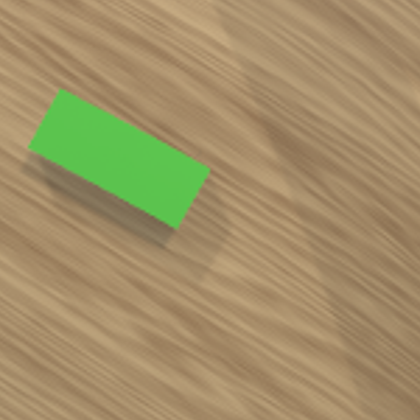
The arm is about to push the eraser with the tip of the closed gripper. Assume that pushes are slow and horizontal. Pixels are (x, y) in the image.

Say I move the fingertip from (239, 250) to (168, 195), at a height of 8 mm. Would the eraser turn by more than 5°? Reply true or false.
false
